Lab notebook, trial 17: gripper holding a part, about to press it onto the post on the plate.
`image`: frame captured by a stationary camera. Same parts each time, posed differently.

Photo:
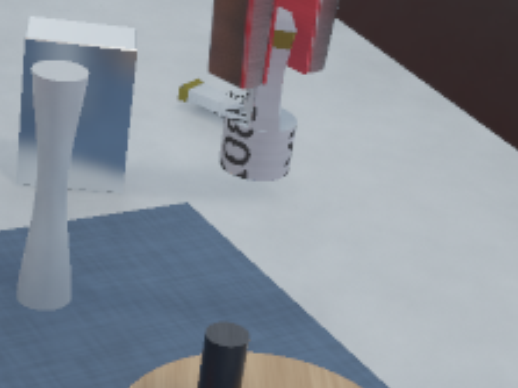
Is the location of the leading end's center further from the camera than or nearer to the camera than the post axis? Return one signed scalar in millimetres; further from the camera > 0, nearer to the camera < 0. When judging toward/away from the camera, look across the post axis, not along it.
0

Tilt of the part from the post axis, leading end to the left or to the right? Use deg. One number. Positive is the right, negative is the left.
0
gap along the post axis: 62 mm

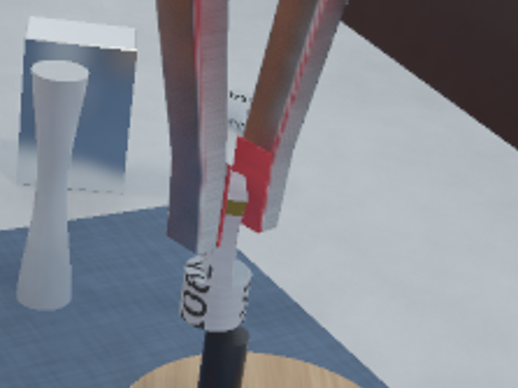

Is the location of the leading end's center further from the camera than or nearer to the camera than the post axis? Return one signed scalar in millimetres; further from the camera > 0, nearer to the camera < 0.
5

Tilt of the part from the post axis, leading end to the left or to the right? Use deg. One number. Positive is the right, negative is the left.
0
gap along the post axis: 4 mm

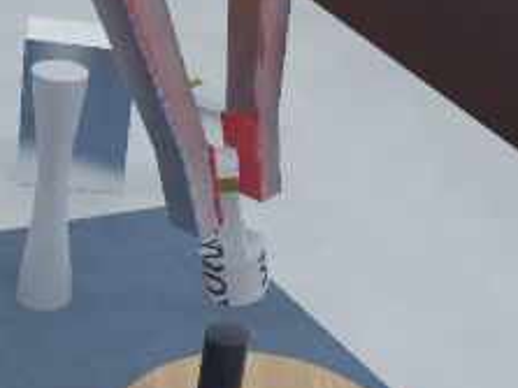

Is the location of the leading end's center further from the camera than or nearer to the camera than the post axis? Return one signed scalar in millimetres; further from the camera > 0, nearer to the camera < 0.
10

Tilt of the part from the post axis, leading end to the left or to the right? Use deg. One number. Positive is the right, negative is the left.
13
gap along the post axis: 12 mm

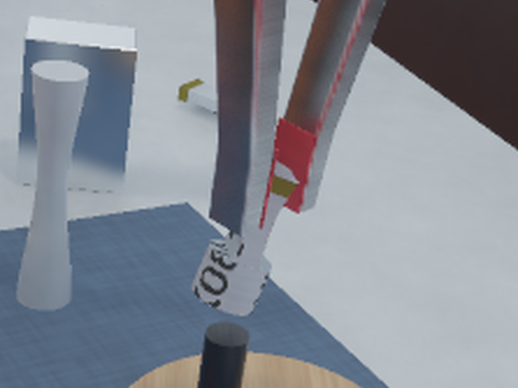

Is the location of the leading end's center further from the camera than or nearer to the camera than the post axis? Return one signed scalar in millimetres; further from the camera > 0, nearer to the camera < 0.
3

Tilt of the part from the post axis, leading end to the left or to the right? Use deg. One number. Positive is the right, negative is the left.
-14
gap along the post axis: 11 mm

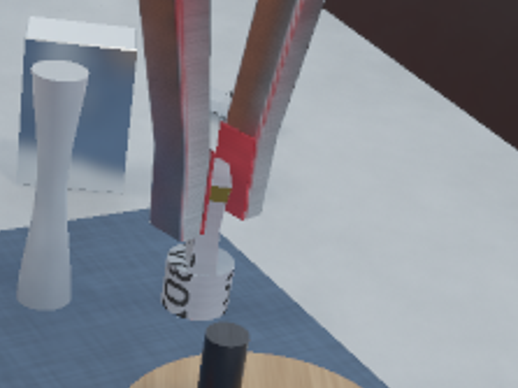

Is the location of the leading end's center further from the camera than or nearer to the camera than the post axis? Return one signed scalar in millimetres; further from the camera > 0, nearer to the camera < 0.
1

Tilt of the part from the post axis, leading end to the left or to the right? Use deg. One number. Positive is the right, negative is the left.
-1
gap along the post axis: 10 mm

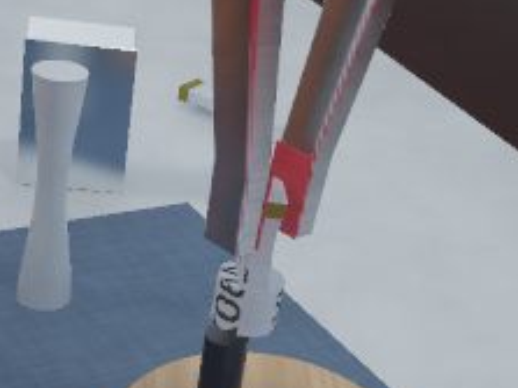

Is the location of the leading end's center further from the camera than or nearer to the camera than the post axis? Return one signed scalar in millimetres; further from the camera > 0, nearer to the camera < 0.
0

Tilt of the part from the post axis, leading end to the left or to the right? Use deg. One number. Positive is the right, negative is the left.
-2
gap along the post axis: 6 mm

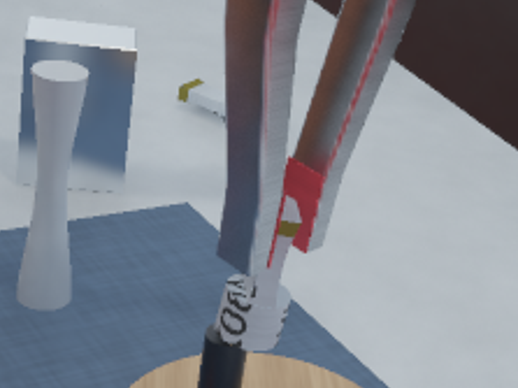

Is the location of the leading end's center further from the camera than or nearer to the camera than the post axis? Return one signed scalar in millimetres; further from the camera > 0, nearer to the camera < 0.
0

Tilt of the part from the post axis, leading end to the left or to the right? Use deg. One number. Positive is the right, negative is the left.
-6
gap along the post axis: 1 mm

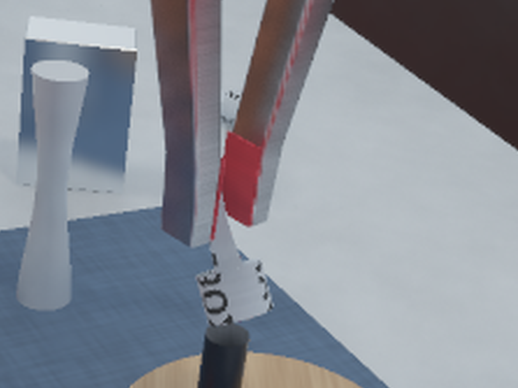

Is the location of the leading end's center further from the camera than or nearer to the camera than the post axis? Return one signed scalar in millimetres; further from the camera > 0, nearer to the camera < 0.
-2

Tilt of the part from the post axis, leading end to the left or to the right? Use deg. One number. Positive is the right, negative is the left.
24
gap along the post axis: 9 mm
